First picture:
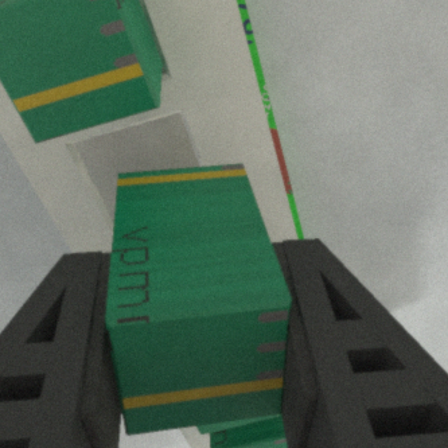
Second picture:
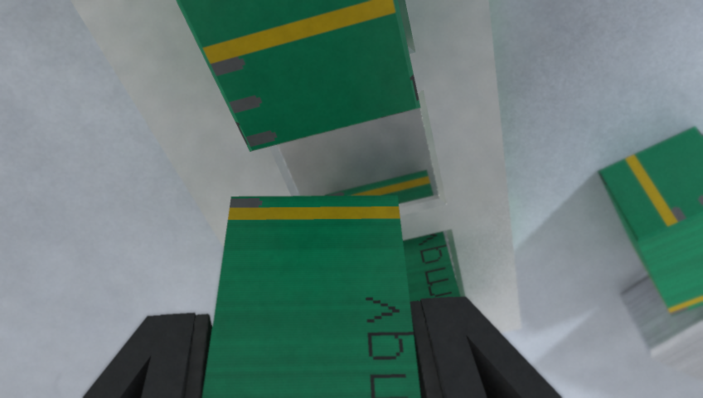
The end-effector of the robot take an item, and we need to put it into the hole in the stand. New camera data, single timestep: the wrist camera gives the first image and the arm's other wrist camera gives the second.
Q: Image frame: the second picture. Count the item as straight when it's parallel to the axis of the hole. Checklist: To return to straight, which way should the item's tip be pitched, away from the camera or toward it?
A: The tip should be pitched 2.2° away from the camera.
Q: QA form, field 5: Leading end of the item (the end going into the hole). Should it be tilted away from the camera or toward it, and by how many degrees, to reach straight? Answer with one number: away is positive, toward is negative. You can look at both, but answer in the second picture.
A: 2.2°
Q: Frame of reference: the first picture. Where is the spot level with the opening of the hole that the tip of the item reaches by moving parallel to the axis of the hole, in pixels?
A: [183, 172]
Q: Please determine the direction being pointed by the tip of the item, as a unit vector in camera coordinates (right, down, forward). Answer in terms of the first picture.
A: [-0.14, -0.48, 0.86]
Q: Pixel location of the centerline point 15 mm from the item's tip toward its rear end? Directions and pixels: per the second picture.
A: [315, 348]
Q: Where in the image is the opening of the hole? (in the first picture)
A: [145, 175]
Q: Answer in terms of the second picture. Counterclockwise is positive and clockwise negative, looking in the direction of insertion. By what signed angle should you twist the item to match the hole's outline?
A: +15.2°
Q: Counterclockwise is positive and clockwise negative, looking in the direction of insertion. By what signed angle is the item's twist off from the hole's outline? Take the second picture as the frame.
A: -15.2°
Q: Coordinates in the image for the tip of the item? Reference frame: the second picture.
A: [316, 245]
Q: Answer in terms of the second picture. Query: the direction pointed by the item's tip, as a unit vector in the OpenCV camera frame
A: [-0.02, -0.72, 0.69]
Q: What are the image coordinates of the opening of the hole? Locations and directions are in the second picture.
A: [361, 171]
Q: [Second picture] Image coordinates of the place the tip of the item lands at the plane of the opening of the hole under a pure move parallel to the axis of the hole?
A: [311, 175]
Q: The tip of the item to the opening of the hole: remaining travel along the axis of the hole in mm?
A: 13.7 mm
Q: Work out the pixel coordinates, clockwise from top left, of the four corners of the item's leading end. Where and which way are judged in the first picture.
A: [121, 174], [239, 164], [238, 254], [133, 265]
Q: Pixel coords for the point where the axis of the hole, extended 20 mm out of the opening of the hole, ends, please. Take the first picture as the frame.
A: [138, 246]
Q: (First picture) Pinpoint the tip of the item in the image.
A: [184, 217]
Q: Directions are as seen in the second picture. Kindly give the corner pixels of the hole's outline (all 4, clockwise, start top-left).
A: [270, 135], [418, 97], [440, 202], [313, 232]
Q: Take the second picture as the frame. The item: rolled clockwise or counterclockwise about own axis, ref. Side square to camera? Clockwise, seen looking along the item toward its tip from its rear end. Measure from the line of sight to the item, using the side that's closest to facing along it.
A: counterclockwise
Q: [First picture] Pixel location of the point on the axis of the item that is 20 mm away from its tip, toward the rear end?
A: [195, 305]
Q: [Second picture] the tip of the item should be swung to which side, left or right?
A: left
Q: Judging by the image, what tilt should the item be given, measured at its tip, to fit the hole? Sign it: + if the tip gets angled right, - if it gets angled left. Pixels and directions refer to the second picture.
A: -3.5°
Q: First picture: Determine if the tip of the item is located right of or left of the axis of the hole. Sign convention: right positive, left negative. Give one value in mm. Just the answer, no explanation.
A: 7.2
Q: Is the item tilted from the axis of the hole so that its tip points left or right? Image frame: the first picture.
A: left
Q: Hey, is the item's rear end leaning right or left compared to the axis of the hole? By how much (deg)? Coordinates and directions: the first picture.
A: 3.1° right
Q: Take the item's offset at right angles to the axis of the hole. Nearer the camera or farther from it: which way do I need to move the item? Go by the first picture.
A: Farther from it.
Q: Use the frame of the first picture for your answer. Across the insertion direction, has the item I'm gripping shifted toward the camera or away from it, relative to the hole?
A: It has shifted toward the camera.
